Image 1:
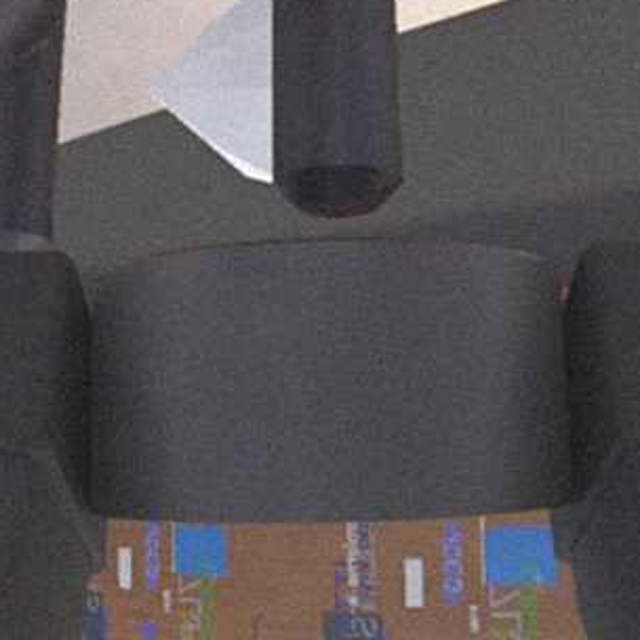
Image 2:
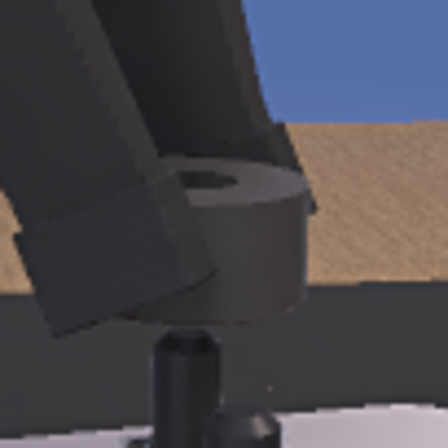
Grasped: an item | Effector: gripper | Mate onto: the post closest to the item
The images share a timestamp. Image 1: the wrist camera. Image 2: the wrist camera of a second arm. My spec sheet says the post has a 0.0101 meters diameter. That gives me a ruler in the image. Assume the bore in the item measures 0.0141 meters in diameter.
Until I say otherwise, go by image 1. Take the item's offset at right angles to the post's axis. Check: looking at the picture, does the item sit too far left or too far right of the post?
Too far left
